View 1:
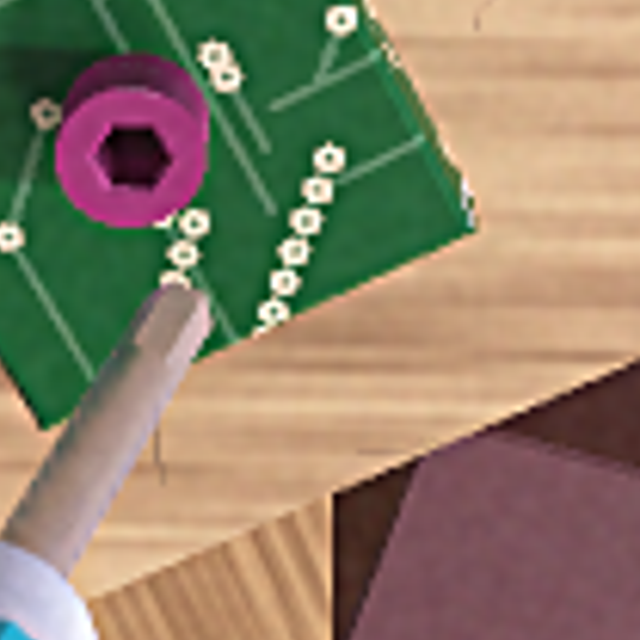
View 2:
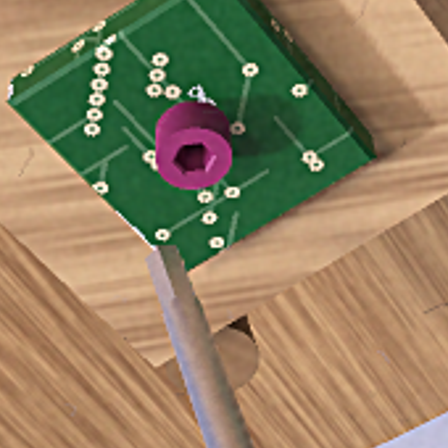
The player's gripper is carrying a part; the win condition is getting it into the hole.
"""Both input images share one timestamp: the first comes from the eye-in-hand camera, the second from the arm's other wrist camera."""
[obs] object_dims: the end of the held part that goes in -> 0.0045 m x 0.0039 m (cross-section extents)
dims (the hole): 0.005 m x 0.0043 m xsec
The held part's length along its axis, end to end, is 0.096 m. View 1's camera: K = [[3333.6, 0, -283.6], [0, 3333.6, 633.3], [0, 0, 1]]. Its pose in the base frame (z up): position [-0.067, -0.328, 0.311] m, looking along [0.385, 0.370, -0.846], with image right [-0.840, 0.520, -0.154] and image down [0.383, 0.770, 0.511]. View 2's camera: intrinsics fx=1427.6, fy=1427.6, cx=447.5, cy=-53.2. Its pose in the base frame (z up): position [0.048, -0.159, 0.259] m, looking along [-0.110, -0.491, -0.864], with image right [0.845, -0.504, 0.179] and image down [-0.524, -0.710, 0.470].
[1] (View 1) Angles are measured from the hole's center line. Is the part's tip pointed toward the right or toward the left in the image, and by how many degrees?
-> Toward the right, 12°
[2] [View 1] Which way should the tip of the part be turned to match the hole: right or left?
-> Left
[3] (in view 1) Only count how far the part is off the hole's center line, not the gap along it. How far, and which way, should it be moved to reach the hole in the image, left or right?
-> 4.1 mm left
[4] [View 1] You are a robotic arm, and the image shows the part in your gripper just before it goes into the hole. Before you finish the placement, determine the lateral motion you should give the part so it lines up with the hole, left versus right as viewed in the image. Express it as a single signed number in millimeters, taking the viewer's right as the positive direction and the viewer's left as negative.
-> -4.1 mm
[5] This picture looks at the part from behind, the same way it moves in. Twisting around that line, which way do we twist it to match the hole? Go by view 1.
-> Counterclockwise.
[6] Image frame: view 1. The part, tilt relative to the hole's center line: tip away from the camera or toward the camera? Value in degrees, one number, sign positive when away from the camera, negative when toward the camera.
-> -1
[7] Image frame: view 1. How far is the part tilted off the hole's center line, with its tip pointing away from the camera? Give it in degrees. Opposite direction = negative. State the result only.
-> -1
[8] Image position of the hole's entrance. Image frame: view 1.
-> x=130, y=158
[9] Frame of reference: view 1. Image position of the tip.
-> x=179, y=310
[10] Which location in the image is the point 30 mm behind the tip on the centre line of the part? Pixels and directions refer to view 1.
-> x=43, y=538
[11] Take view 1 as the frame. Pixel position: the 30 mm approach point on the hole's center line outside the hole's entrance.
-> x=105, y=356
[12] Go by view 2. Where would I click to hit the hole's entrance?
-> x=194, y=159
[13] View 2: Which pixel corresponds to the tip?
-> x=163, y=257
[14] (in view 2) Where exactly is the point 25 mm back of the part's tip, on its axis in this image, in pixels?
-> x=214, y=402
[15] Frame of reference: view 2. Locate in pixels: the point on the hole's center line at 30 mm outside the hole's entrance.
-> x=200, y=315
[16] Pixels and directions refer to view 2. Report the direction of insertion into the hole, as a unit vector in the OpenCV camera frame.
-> [-0.18, -0.47, 0.86]
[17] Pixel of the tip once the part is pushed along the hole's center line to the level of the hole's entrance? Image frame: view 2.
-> x=162, y=154
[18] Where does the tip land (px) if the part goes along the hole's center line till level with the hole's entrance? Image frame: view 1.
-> x=190, y=178
